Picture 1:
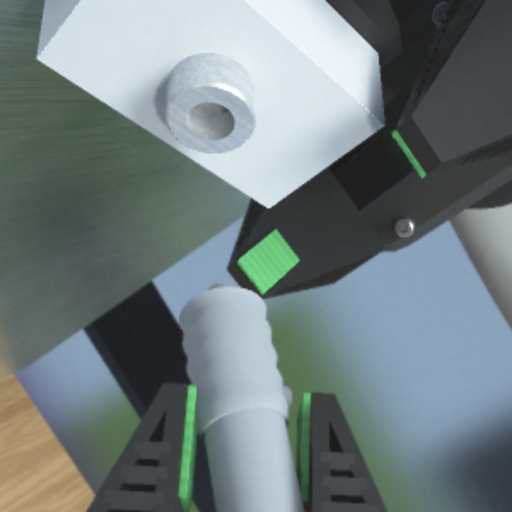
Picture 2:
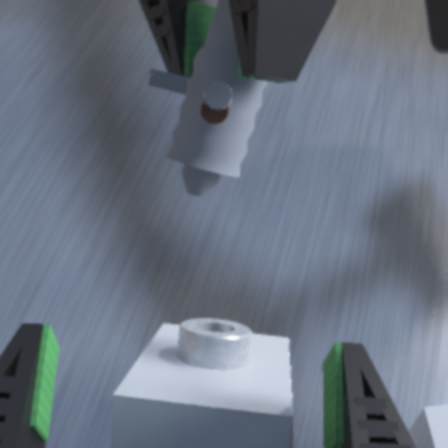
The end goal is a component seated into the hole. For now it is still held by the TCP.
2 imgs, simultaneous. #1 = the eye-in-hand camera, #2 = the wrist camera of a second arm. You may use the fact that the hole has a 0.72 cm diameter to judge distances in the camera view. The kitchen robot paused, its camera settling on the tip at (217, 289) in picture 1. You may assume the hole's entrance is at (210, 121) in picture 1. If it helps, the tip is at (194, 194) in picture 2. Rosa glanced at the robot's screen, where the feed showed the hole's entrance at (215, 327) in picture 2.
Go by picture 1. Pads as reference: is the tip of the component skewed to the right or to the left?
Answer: Left
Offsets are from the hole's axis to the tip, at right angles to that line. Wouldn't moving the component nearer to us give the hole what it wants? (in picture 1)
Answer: Yes
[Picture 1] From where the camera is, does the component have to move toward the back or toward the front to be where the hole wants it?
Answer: front
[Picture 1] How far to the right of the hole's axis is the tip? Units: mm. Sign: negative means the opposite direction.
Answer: 1.5
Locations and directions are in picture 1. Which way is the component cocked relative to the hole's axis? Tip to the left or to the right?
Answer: Left
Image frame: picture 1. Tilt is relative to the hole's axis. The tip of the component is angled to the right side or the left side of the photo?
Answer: It is angled to the left side.
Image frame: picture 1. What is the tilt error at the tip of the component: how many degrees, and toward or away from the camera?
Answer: 7° away from the camera
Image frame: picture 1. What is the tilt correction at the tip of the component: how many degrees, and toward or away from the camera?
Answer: 7° toward the camera
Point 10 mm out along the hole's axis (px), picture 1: (209, 174)
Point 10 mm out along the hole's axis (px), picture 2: (221, 274)
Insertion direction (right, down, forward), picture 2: [-0.10, 0.94, 0.33]
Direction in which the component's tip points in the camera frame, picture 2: [-0.28, 0.88, 0.38]
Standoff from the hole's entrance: 24.2 mm
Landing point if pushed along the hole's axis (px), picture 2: (182, 332)
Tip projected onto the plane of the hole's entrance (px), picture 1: (219, 162)
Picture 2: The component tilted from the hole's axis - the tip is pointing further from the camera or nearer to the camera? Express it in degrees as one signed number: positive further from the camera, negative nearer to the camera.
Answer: 4
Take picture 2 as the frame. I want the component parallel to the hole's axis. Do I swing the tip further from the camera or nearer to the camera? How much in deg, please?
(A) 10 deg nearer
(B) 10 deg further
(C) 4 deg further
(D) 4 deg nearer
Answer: D
